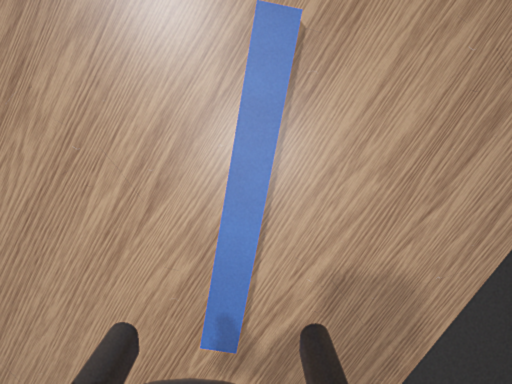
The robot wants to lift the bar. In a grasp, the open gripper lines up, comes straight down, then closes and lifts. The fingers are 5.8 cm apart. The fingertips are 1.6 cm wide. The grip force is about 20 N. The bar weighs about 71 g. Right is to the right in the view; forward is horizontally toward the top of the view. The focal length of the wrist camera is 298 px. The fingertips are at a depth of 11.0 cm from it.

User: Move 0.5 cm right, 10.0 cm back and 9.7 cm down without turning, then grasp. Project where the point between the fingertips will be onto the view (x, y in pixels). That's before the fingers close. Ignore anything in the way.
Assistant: [242, 367]

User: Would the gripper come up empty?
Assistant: Yes
